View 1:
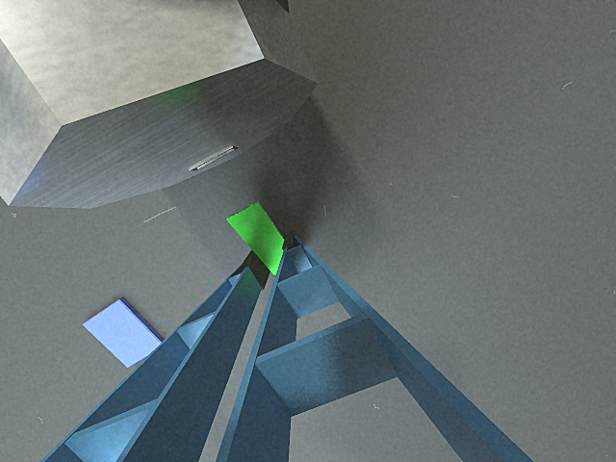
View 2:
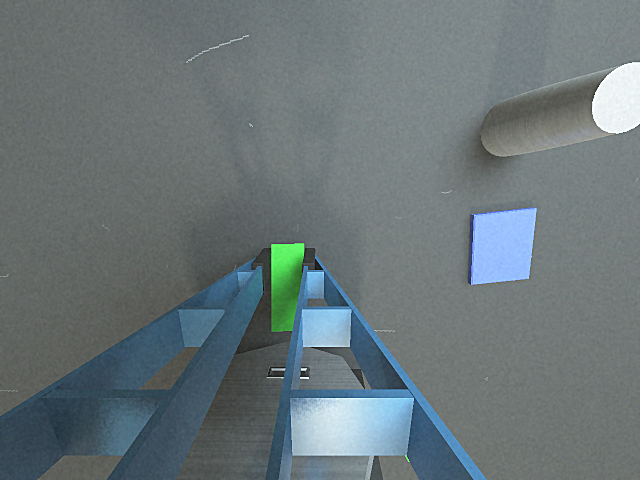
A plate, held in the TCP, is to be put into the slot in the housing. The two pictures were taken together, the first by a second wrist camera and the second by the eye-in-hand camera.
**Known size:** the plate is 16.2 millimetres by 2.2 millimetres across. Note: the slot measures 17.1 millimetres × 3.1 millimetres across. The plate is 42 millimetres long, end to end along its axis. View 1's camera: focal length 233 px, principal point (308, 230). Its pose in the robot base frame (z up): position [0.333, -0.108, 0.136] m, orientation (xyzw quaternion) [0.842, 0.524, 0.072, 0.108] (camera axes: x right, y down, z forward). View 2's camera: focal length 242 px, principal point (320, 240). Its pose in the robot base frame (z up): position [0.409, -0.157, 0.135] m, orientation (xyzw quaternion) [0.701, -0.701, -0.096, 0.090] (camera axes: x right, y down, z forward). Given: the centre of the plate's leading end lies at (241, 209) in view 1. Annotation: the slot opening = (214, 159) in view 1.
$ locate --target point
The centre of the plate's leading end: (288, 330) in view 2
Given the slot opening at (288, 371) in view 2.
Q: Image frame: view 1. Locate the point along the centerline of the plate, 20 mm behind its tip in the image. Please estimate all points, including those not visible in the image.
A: (265, 240)

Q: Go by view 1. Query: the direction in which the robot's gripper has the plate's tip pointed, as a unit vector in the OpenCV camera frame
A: [-0.43, -0.70, -0.57]

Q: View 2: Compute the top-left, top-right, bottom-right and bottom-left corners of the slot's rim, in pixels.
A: (272, 369), (305, 369), (305, 374), (271, 374)

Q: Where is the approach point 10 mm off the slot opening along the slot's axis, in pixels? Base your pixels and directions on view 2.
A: (287, 355)

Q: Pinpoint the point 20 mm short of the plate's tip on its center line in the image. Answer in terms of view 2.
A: (288, 288)

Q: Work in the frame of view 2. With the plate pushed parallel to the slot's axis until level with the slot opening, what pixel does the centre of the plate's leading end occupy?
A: (290, 370)

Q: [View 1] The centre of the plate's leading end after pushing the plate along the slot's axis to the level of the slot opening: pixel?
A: (213, 160)

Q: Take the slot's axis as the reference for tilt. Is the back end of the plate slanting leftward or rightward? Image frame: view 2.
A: It slants rightward.

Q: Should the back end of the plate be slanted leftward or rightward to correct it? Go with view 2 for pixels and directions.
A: It should be slanted leftward.

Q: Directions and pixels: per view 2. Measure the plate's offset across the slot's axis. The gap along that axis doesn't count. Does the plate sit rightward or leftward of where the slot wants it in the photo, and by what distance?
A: Rightward, 1 mm

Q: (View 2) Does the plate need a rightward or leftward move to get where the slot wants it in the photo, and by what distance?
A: Leftward, 1 mm

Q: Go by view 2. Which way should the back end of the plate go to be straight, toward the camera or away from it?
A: Toward the camera, by 22°.

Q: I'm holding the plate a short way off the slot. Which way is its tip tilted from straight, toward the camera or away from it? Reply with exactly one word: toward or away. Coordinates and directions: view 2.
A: toward

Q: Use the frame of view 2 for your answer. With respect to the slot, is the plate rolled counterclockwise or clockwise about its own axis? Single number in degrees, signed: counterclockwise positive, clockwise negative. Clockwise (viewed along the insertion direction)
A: 1

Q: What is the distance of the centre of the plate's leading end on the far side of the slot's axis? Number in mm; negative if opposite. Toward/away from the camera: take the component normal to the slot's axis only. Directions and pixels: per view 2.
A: 1

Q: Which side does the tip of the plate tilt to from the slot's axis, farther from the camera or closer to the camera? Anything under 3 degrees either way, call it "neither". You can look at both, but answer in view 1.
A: closer

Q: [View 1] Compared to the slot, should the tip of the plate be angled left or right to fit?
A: Right.

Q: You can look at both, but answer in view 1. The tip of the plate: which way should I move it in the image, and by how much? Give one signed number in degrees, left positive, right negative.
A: -8°
